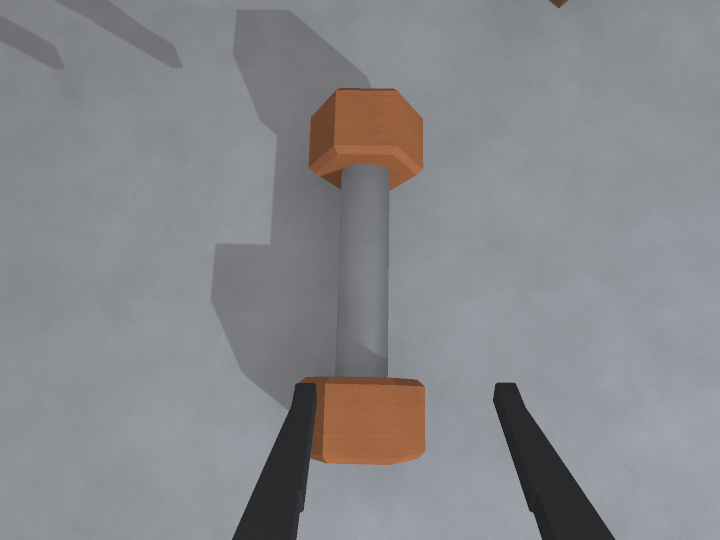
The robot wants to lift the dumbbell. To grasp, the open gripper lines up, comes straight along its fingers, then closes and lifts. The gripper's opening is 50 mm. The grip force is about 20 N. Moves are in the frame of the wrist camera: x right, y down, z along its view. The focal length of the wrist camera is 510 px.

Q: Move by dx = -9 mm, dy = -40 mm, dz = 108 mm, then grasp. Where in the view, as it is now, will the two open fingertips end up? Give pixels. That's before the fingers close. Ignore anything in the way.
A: [317, 259] and [418, 258]

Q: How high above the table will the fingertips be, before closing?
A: 18 mm

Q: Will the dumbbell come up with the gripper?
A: Yes
